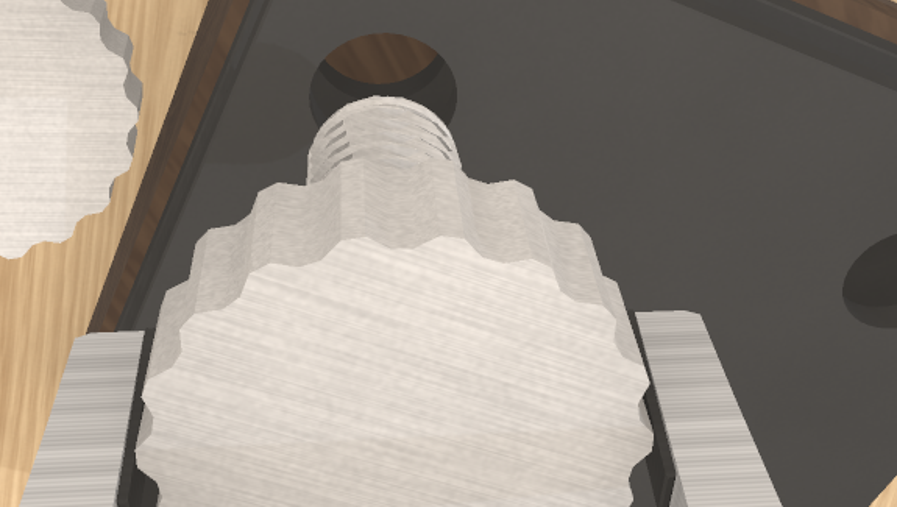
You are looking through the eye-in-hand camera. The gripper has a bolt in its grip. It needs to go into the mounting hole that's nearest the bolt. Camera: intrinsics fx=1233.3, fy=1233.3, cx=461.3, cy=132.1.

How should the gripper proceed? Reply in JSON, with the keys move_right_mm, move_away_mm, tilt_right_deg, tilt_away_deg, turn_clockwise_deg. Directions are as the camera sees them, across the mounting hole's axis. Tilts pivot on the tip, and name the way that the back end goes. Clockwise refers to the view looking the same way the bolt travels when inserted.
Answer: {"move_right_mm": 0.4, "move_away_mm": -1.4, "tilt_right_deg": 0, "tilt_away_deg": 4, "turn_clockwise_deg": 0}
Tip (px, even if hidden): (383, 159)
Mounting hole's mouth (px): (383, 98)
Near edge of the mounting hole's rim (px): (380, 33)
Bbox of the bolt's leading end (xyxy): [314, 98, 452, 217]
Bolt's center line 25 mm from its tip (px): (389, 269)
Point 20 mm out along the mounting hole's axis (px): (387, 181)
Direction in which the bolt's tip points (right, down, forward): [-0.08, -0.48, 0.87]
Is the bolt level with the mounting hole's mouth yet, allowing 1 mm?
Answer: No
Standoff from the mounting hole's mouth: 13.1 mm
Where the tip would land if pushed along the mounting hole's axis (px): (380, 106)
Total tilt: 4 degrees
